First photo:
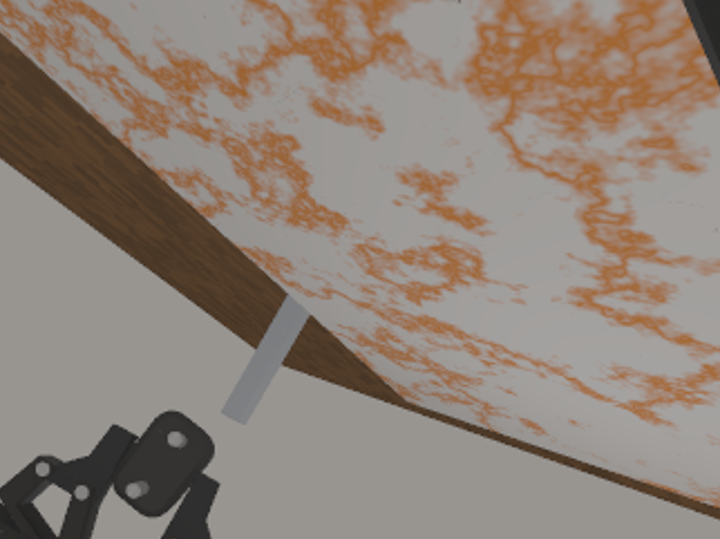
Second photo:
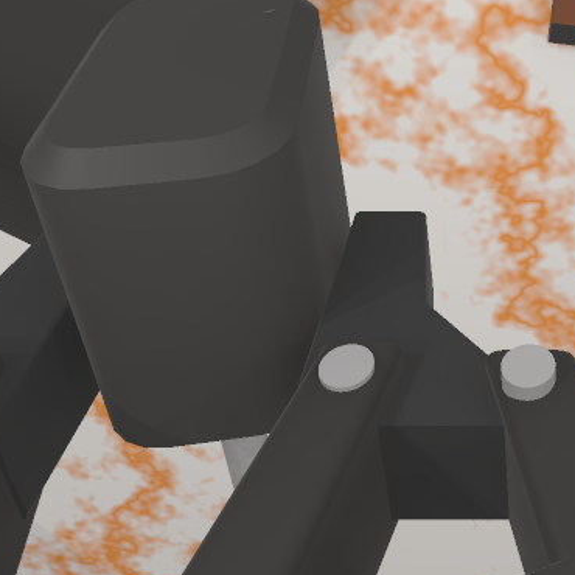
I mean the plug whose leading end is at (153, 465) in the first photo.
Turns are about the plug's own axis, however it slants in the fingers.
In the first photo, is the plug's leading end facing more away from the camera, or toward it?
Toward

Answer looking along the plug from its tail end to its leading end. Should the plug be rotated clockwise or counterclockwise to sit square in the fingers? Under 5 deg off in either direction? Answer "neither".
Clockwise

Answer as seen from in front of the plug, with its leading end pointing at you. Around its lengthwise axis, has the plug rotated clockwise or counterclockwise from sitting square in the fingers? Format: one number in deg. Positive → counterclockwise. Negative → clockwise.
-9

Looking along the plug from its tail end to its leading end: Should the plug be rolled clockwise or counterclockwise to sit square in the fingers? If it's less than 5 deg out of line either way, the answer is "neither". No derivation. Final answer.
Clockwise
